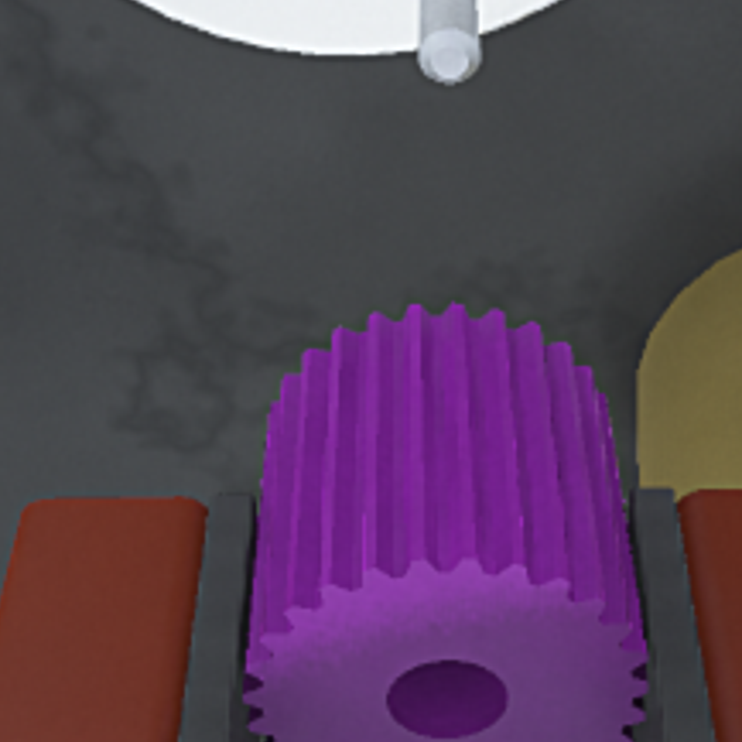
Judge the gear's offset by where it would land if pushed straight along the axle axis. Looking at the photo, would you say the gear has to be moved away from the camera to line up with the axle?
No

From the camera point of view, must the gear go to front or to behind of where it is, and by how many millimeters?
To front, 2.3 mm

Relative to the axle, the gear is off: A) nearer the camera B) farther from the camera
B

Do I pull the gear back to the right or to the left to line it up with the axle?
right

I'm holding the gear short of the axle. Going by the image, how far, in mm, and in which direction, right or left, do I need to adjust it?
1.3 mm, right
